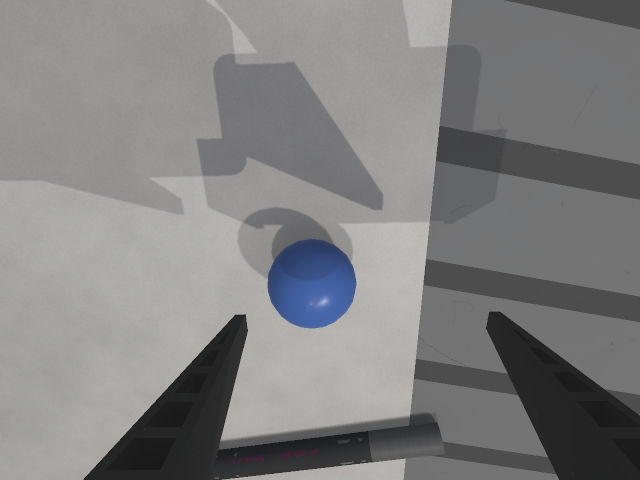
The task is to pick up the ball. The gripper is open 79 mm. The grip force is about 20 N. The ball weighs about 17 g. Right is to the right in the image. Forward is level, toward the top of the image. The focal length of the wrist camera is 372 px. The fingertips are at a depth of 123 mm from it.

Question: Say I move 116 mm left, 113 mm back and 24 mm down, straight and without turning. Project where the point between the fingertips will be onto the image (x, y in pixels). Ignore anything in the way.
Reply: (127, 466)

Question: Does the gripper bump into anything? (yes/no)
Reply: no
